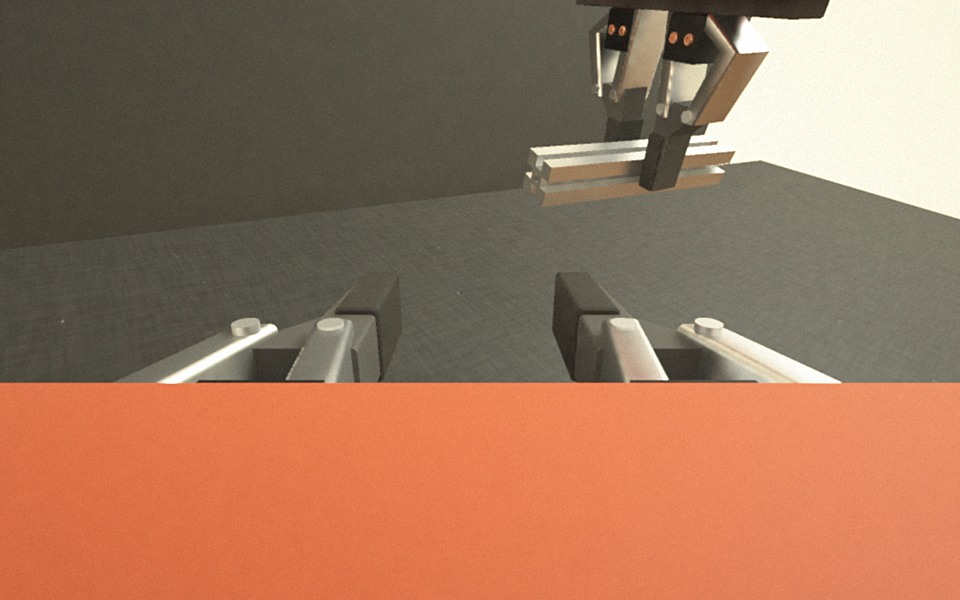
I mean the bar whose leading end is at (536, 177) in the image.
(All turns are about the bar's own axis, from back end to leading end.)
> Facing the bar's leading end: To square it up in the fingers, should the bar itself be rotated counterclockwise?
Yes
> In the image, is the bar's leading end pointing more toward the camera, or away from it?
Toward
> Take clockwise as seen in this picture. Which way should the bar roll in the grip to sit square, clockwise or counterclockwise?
Counterclockwise
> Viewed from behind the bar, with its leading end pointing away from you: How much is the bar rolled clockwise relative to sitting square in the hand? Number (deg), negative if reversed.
-8.7
